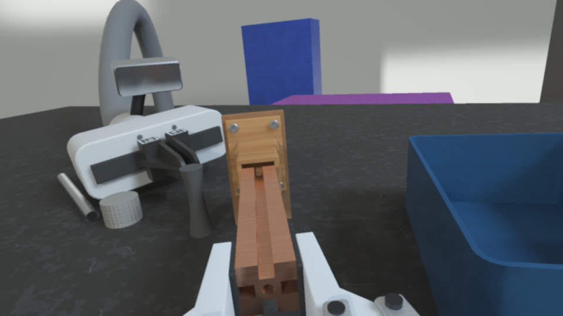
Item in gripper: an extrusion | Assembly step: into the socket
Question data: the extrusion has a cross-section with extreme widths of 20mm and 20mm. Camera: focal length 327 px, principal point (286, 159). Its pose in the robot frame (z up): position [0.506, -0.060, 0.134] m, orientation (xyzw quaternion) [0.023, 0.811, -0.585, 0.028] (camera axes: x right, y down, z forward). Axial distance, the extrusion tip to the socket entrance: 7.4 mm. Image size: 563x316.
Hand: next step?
It's lined up and straight, so slide it straight in.
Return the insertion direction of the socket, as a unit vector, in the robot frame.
[0.10, -0.99, 0.00]
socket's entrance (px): (259, 178)
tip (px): (259, 182)
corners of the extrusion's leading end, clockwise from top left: (241, 168), (274, 165), (277, 195), (245, 199)
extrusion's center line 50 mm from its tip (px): (262, 222)
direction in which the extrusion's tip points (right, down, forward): [-0.11, -0.31, 0.95]
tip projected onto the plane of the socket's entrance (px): (259, 178)
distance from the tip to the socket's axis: 0.0 mm
